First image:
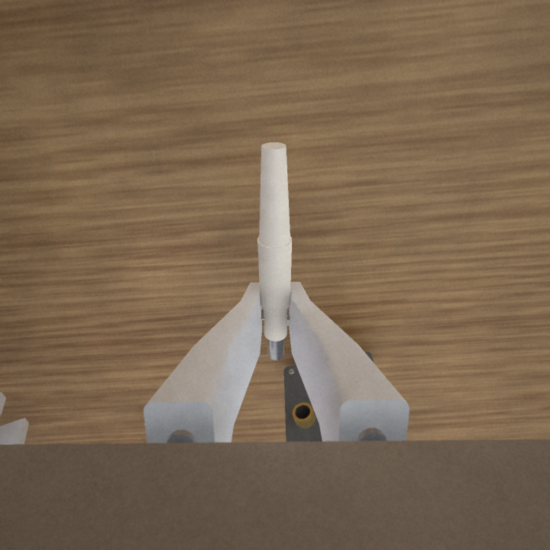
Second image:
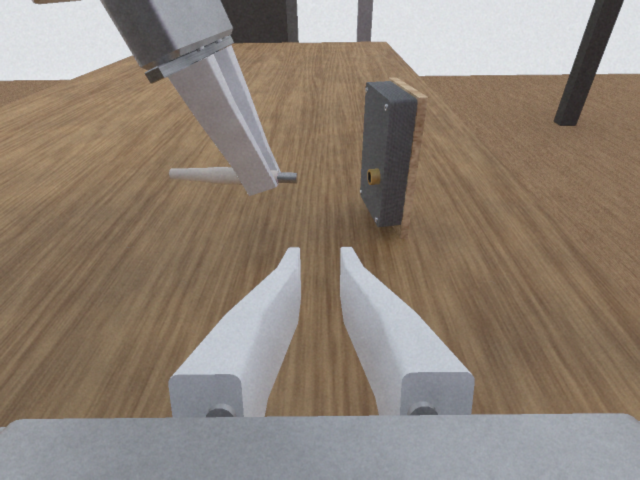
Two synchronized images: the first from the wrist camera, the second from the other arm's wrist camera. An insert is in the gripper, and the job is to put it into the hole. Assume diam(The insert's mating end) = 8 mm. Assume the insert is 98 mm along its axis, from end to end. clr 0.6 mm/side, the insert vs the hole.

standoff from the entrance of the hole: 57 mm
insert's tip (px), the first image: [275, 354]
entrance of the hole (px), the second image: [369, 177]
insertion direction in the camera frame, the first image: [0.27, 0.78, 0.56]
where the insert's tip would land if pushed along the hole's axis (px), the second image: [370, 171]
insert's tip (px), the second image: [296, 178]
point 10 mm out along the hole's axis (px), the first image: [298, 401]
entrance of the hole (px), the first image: [302, 411]
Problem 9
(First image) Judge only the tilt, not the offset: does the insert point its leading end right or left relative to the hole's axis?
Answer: left
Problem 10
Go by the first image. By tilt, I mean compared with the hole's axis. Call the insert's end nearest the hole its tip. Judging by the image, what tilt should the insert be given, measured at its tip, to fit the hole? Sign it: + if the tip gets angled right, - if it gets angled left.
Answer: 14°
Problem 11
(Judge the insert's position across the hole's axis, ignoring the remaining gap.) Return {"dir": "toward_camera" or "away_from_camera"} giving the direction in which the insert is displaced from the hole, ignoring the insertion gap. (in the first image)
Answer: {"dir": "toward_camera"}
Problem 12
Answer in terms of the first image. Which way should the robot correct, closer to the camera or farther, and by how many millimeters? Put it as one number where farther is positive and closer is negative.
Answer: +4 mm
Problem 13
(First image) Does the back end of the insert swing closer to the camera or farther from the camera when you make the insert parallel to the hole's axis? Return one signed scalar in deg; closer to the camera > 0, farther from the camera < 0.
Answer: -5
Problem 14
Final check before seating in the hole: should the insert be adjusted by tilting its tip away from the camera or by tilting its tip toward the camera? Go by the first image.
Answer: It should be adjusted by tilting its tip 5° toward the camera.
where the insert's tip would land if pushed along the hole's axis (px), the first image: [302, 419]
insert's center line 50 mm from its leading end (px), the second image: [232, 175]
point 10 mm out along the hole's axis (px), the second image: [357, 178]
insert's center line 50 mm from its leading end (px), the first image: [274, 269]
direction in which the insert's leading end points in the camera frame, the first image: [0.01, 0.81, 0.58]
